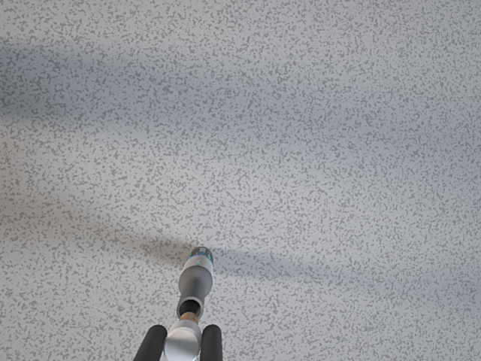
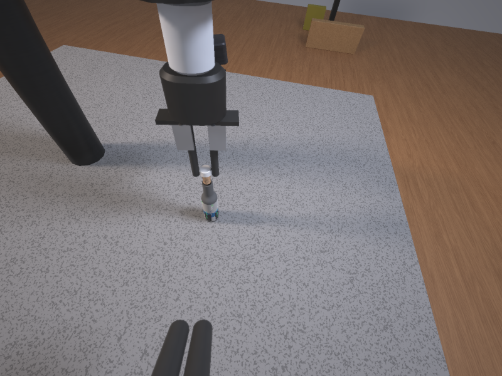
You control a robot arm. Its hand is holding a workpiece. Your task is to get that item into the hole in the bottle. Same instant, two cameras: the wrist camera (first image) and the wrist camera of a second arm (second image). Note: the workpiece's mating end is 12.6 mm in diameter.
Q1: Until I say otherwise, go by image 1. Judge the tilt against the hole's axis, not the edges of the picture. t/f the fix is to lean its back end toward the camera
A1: false
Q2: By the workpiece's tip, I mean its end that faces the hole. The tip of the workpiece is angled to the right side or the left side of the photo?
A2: It is angled to the right side.
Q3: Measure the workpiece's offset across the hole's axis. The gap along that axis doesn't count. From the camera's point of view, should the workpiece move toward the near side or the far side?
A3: Toward the near side.
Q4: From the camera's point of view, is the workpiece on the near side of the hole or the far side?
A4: The far side.
